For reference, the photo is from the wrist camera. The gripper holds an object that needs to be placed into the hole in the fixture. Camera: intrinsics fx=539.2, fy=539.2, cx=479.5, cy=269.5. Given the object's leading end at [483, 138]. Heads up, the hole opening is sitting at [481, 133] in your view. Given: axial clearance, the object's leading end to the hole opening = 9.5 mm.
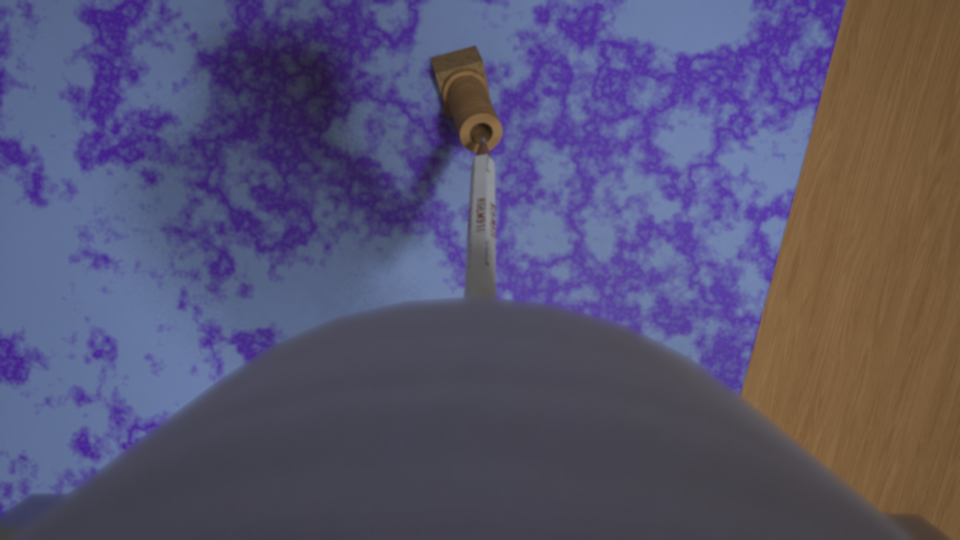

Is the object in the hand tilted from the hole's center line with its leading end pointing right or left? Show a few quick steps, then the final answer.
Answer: Leading end at [483, 138]
50 mm back along its center line: [481, 202]
If it were straight, that would be at [508, 201]
The difference has a component of 24.6 px left
At about 2.68 px/mm, that's 24.6 / 2.68 = 9.2 mm
Its back end leans asin(9.2 / 50) = 11° that way, so its leading end points right
So: right
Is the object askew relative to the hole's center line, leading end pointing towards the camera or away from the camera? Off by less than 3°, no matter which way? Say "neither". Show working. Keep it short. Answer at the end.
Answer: Leading end at [483, 138]
50 mm back along its center line: [481, 202]
If it were straight, that would be at [508, 201]
The difference has a component of 7.5 px towards the camera
At about 2.16 px/mm, that's 7.5 / 2.16 = 3.5 mm
Its back end leans asin(3.5 / 50) = 4° that way, so its leading end points away from the camera
So: away
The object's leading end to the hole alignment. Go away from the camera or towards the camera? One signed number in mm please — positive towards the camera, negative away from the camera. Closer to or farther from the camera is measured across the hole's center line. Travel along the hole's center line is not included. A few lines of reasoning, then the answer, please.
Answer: Leading end at [483, 138], hole at [481, 133]
Gap along the axis ≈ 9.5 mm
Pushed straight in, it lands at [479, 128]
Its miss has a component of 5.6 px towards the camera
Scale that way ≈ 1.96 px/mm
Offset = 5.6 / 1.96 = 2.9 mm
So: -2.9
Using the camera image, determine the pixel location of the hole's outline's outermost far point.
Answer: [485, 143]
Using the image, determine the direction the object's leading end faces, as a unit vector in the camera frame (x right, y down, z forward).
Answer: [0.02, -0.66, 0.75]
